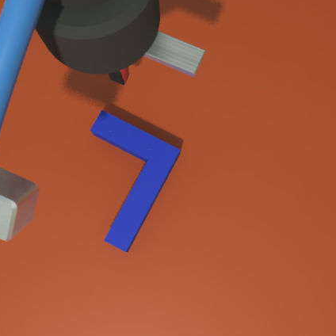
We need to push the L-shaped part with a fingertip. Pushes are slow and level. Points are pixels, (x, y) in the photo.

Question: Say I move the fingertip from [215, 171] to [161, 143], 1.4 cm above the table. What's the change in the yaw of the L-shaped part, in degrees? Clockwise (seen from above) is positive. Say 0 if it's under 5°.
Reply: -19

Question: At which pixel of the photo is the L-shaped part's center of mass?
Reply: [136, 173]

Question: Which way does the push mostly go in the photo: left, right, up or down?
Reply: left
